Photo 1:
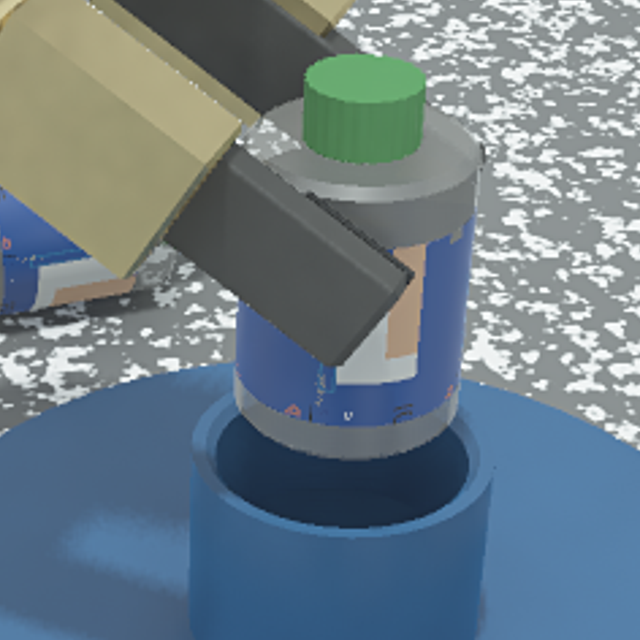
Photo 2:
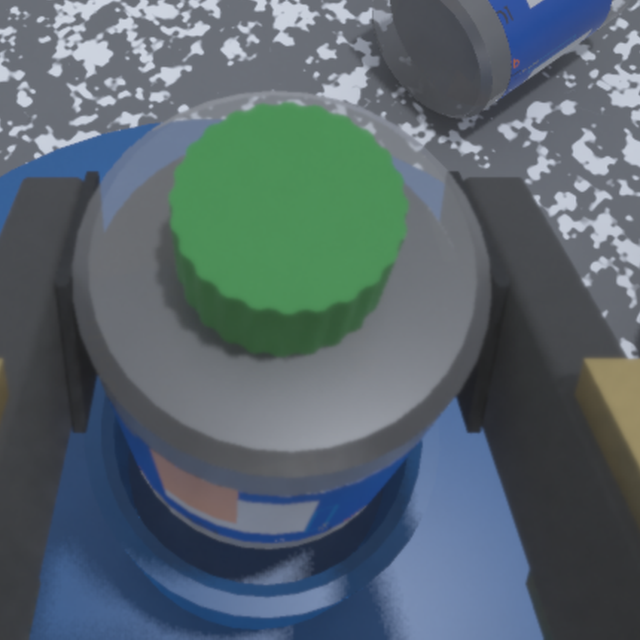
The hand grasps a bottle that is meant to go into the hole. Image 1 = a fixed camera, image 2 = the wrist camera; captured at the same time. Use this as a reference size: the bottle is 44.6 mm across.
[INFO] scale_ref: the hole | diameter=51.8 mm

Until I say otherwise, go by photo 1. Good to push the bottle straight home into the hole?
Yes. It's lined up and straight, so push it straight in.
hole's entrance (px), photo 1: (342, 448)
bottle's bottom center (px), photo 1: (345, 403)
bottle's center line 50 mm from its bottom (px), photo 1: (359, 179)
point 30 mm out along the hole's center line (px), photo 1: (350, 321)
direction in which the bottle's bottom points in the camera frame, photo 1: [0.00, 0.84, 0.55]
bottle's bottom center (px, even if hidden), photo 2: (263, 404)
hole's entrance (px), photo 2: (261, 421)
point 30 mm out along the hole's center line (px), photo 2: (268, 368)
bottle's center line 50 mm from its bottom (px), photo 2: (278, 286)
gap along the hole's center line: 10.9 mm
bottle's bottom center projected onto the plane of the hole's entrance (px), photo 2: (261, 421)
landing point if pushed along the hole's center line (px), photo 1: (342, 448)
